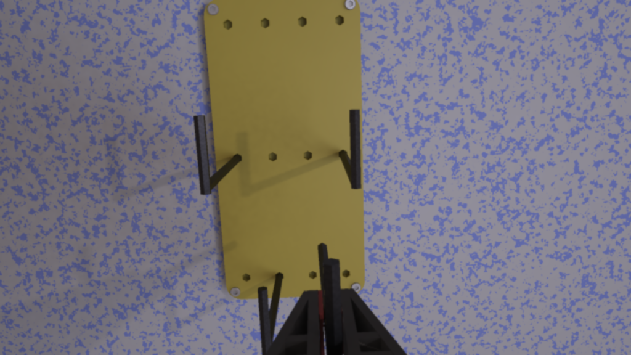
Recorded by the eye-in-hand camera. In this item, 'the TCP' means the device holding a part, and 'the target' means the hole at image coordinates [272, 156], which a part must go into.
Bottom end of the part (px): (322, 247)
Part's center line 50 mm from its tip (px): (328, 304)
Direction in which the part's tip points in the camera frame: [-0.03, -0.22, 0.98]
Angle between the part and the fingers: 2 degrees
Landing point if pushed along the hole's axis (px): (319, 206)
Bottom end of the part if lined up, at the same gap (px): (258, 181)
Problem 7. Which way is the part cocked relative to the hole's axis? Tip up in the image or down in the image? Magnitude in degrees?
Up, 1 degree
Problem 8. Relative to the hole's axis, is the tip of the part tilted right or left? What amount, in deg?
Left, 1 degree
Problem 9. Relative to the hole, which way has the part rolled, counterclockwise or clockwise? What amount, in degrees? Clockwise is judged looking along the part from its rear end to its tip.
Can't tell exactly from this view: probably between 8 degrees clockwise and 22 degrees counterclockwise. I'd look again from closer, or from another side.
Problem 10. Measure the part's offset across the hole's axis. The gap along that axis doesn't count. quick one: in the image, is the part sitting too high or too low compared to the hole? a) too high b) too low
b
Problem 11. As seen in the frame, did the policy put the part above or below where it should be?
Below
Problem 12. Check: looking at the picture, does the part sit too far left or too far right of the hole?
Too far right
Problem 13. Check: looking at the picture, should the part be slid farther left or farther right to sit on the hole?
Farther left
